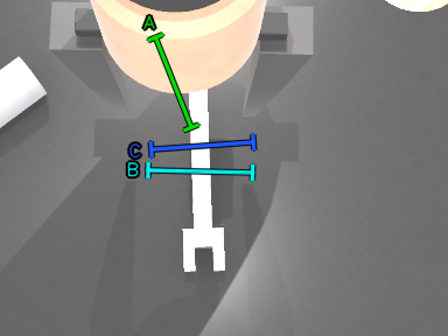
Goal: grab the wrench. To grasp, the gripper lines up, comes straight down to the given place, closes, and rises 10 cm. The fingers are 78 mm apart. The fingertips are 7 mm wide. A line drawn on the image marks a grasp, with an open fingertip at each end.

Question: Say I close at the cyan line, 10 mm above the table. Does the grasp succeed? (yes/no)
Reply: no
